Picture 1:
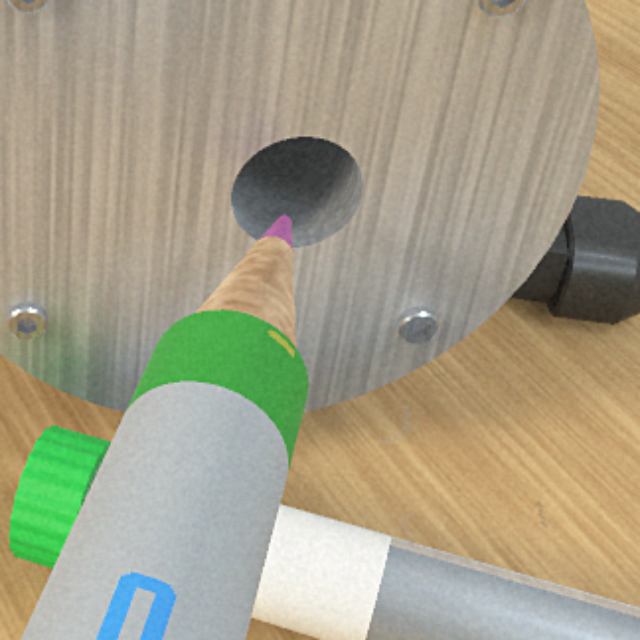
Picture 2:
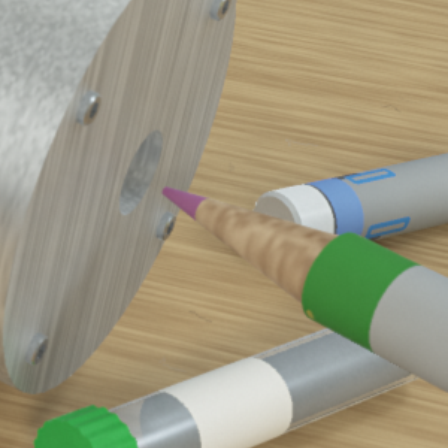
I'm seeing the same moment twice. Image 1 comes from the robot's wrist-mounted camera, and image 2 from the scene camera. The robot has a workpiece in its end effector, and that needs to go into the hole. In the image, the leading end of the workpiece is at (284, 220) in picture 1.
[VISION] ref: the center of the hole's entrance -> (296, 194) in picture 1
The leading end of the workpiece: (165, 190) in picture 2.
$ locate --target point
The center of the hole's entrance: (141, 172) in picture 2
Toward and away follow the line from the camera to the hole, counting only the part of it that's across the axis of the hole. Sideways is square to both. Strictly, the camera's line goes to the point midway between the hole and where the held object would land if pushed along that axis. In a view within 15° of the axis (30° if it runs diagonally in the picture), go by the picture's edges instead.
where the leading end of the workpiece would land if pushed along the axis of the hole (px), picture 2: (135, 178)
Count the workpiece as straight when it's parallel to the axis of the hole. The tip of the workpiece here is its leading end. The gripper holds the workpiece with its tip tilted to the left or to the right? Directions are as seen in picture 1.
The tip is tilted to the right.
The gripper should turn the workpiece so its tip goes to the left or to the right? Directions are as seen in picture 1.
So the tip goes to the left.
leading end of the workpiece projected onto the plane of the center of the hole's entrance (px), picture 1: (277, 195)
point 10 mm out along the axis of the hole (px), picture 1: (308, 235)
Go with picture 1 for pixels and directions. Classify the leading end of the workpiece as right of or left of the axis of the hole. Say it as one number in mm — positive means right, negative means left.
-2.5
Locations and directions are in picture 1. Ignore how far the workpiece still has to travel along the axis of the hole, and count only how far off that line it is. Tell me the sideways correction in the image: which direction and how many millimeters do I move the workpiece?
Right, 2.5 mm
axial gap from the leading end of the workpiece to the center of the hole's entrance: 6.3 mm
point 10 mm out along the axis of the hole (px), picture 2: (188, 192)
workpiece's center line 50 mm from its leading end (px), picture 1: (207, 436)
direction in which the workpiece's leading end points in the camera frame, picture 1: [0.32, -0.50, 0.80]
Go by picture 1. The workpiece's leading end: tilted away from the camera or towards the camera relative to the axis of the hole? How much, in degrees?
away, 12°
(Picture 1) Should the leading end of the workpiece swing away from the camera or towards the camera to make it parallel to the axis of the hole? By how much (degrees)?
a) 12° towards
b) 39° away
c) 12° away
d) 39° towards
a
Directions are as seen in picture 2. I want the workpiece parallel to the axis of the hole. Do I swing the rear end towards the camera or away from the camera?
away
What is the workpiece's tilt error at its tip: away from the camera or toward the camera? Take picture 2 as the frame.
The tip is off by 19° away from the camera.
